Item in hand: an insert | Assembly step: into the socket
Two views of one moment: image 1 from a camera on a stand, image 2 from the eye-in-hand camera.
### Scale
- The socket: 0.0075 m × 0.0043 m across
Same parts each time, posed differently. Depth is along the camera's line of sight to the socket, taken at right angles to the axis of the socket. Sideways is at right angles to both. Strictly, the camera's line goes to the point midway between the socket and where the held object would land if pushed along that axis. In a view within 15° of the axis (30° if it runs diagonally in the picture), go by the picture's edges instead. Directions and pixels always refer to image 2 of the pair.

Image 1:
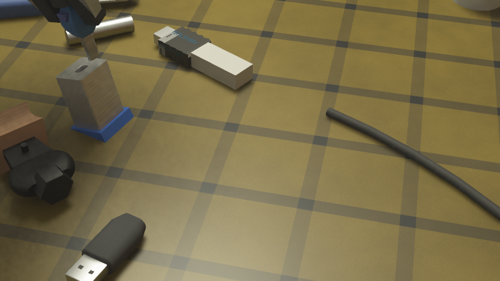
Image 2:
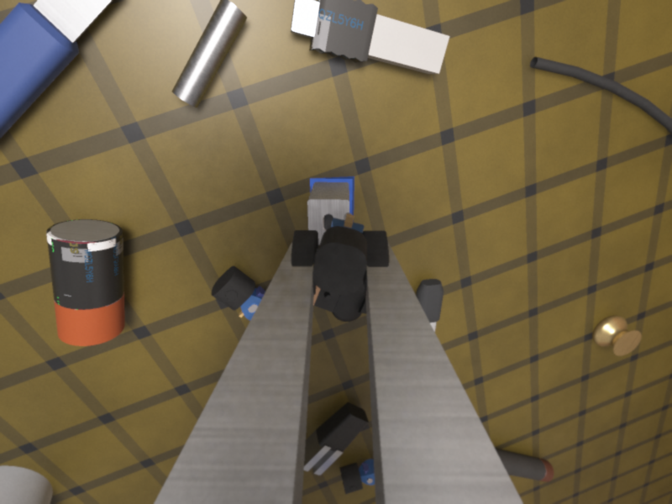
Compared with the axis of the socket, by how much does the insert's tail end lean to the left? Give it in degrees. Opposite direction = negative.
3
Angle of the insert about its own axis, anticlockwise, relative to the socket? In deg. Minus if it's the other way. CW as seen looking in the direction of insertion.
-12
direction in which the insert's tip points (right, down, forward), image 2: [0.09, -0.42, 0.90]
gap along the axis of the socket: 4.7 mm

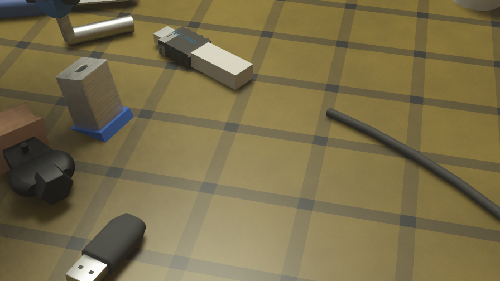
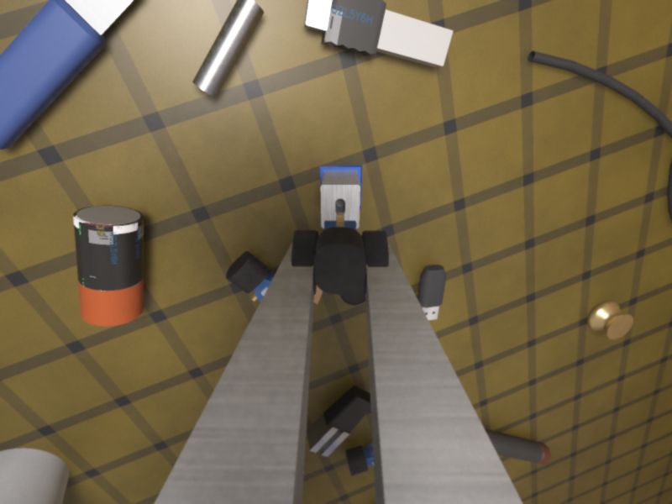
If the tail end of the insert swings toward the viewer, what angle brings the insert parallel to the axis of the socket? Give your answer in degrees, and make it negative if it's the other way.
0
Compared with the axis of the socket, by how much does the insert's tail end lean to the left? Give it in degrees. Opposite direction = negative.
0
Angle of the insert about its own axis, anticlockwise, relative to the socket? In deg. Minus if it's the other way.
0
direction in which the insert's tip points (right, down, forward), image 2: [0.01, -0.43, 0.90]
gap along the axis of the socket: 16.0 mm

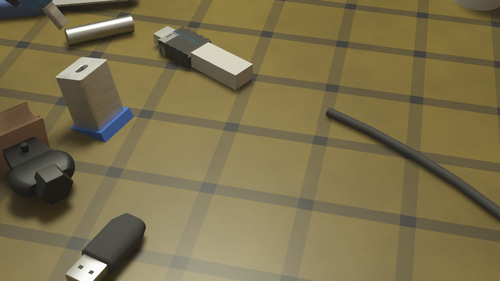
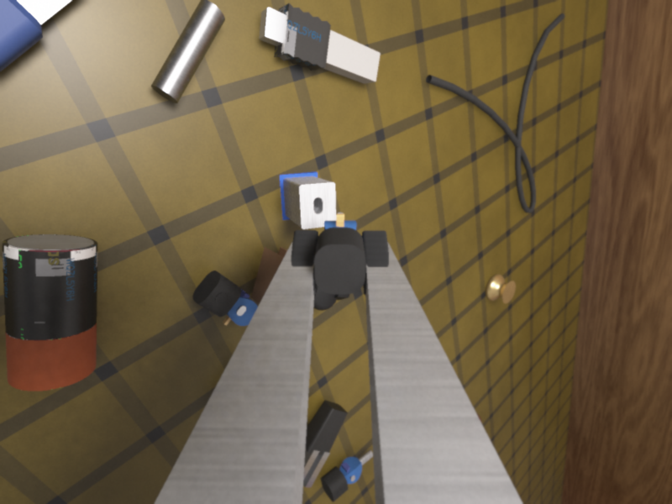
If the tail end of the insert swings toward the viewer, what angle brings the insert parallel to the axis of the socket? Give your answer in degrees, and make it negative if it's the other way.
-17
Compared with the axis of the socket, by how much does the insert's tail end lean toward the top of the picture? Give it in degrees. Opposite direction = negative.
-18
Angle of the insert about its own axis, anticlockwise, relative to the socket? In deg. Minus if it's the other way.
0
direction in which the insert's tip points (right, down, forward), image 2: [0.01, -0.43, 0.90]
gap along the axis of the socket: 23.6 mm

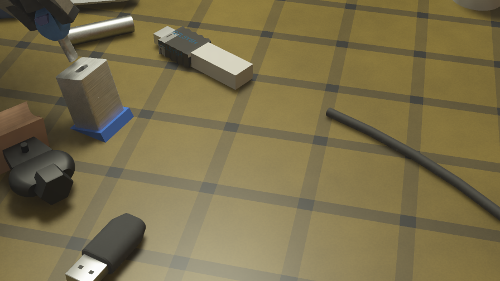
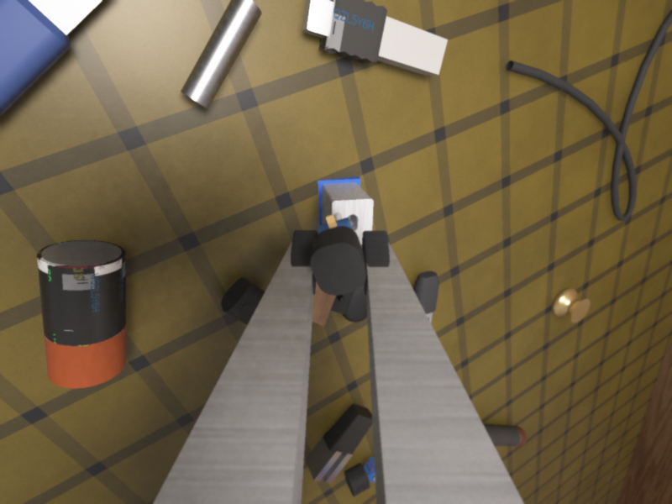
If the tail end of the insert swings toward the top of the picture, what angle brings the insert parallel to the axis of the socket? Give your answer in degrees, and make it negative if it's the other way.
1
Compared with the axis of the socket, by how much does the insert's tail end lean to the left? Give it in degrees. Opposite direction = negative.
11
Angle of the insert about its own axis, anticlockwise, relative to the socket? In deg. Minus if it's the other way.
18
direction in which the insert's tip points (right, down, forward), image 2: [0.01, -0.43, 0.90]
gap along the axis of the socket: 2.8 mm

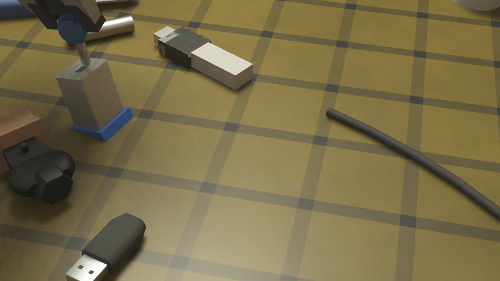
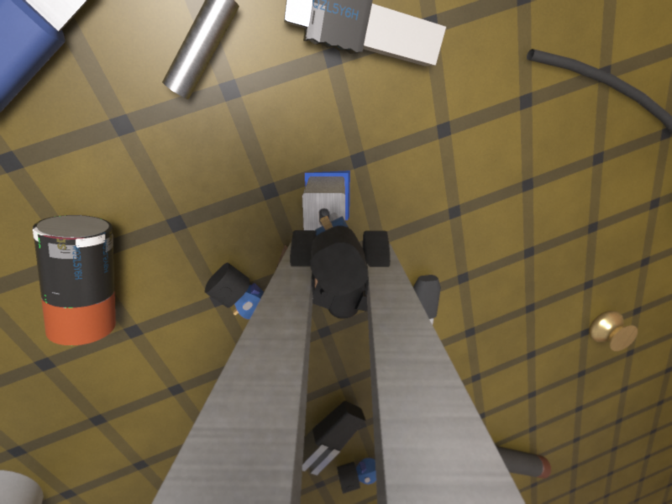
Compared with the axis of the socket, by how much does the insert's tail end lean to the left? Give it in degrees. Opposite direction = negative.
-2
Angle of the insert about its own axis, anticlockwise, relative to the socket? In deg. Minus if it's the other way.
28
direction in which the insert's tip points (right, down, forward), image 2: [-0.02, -0.43, 0.90]
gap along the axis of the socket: 2.9 mm
